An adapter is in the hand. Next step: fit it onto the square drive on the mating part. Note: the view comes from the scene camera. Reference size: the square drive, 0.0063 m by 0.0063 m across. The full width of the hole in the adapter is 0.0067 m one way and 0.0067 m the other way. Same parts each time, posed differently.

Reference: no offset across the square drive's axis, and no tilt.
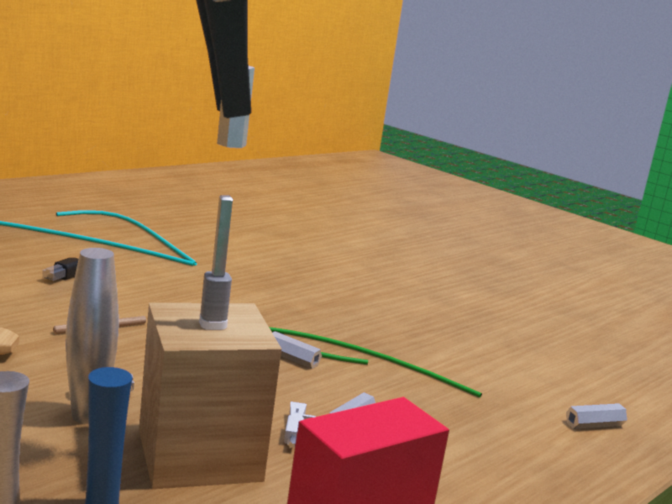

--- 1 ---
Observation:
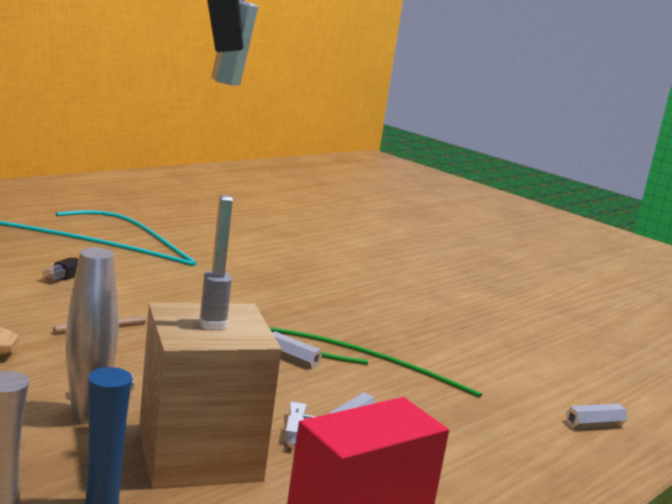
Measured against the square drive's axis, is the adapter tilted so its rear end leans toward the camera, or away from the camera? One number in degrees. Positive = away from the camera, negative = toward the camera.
-2.2
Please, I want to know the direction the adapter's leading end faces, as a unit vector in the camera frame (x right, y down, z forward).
[-0.26, 0.91, 0.32]

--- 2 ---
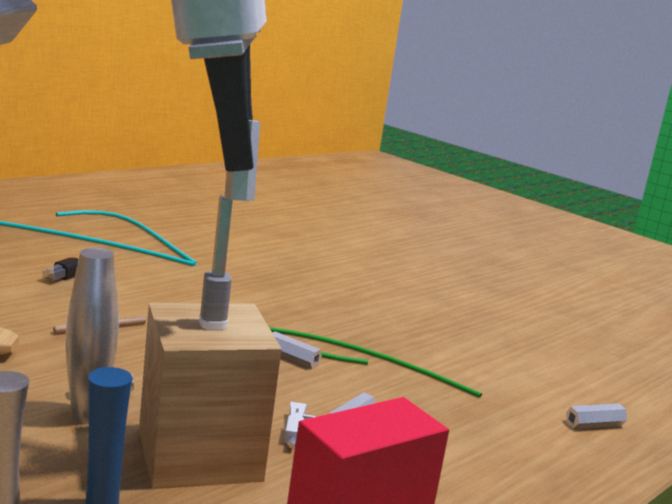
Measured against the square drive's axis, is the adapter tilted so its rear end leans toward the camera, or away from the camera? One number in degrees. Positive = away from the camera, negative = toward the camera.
9.0
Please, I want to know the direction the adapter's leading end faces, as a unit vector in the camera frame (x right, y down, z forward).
[-0.09, 0.98, 0.16]

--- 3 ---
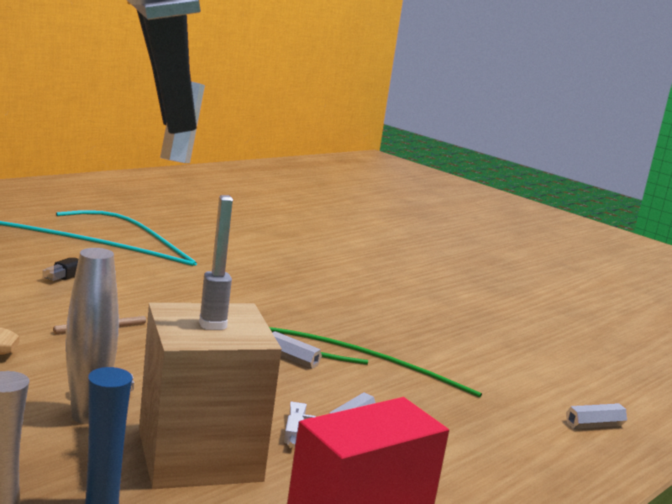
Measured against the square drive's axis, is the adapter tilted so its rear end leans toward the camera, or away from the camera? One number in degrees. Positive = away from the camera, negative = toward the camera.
11.3
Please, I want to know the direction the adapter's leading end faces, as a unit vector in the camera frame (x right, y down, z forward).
[-0.21, 0.97, 0.10]

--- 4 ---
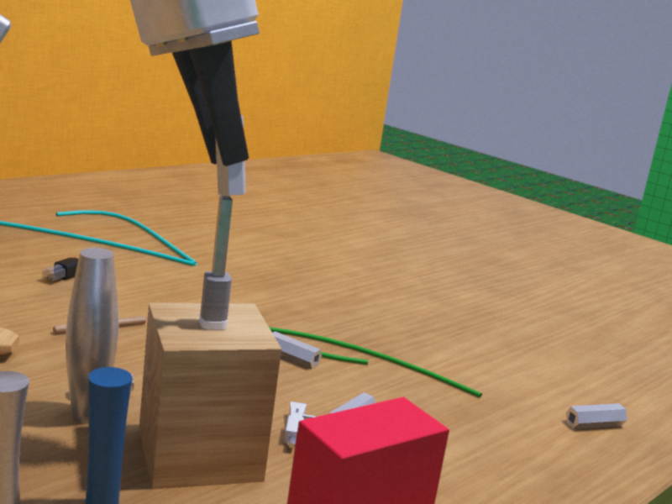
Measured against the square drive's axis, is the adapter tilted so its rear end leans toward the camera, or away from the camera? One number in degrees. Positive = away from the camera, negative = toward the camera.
9.4
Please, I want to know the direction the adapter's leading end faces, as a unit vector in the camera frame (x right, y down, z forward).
[0.02, 0.99, 0.16]

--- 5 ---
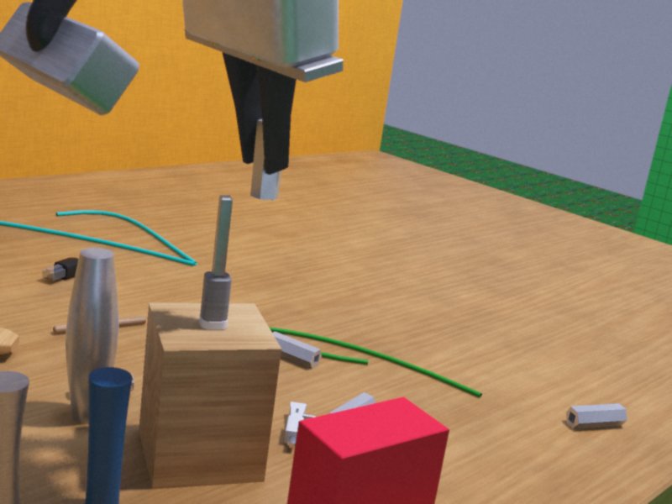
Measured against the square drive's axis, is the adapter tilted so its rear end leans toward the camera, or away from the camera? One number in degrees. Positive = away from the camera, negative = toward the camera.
3.4
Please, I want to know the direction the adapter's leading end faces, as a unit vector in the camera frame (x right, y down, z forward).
[-0.12, 0.96, 0.25]

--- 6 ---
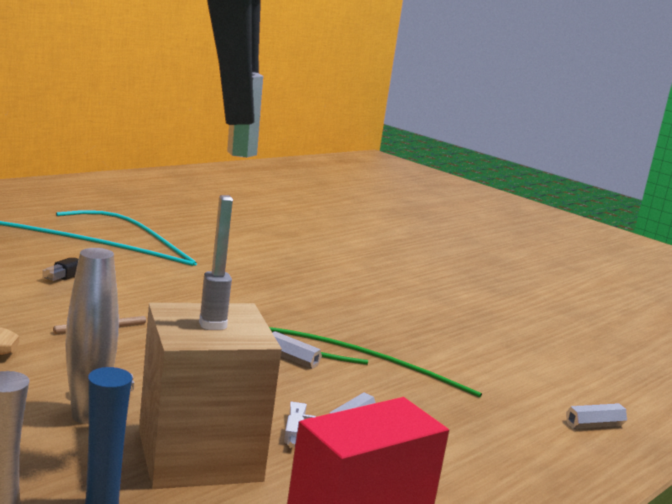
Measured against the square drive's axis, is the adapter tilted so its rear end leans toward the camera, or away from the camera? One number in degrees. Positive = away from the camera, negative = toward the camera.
-2.4
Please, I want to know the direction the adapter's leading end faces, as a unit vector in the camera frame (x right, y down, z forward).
[-0.11, 0.93, 0.35]

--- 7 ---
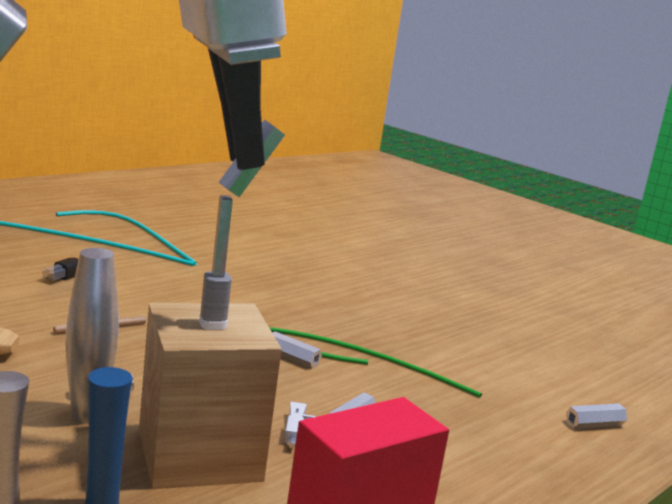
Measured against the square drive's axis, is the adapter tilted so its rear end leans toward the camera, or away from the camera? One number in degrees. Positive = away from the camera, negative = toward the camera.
10.5
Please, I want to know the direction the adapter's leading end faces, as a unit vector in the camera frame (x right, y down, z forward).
[-0.60, 0.80, 0.05]
